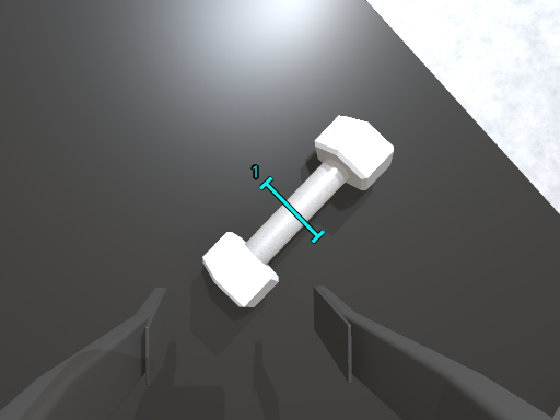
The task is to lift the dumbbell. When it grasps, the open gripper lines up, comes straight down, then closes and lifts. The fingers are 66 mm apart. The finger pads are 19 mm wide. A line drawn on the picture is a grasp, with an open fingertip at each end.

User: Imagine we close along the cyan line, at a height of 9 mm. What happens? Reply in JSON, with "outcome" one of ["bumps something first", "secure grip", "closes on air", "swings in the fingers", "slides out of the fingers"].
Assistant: {"outcome": "secure grip"}
